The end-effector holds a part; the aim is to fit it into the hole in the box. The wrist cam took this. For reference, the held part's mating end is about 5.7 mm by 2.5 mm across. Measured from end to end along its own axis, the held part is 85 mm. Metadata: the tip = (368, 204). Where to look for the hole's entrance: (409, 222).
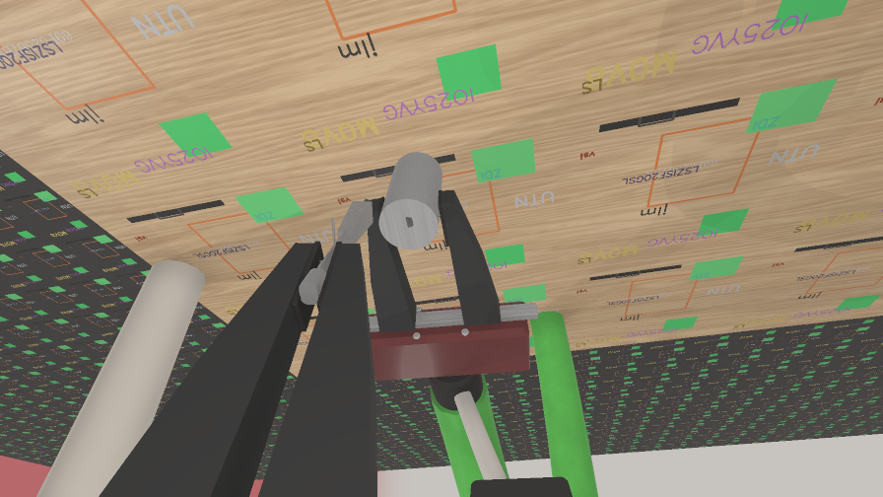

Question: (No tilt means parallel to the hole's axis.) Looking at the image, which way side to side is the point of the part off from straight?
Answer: Right
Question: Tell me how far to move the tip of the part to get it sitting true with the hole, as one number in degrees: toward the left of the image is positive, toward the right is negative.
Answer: 4.3°
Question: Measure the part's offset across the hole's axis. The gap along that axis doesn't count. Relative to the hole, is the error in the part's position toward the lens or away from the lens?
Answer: Toward the lens
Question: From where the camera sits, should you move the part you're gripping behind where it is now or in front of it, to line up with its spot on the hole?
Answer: Behind
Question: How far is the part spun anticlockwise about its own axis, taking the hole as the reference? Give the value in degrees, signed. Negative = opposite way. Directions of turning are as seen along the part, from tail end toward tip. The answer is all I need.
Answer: -9.0
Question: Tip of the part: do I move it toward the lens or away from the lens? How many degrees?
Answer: Toward the lens, 9.0°
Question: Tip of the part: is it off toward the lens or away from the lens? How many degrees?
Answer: Away from the lens, 9.0°
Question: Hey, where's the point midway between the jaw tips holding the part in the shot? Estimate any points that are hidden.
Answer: (331, 254)
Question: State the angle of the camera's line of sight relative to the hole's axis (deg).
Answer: 32.0 degrees
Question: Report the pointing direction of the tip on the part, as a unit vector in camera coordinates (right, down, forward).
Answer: [0.06, -0.42, 0.90]
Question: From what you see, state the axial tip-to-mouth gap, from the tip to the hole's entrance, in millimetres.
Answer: 3.6 mm
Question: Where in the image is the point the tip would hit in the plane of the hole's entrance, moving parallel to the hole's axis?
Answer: (369, 200)
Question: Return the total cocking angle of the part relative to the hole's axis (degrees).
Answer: 10.0 degrees
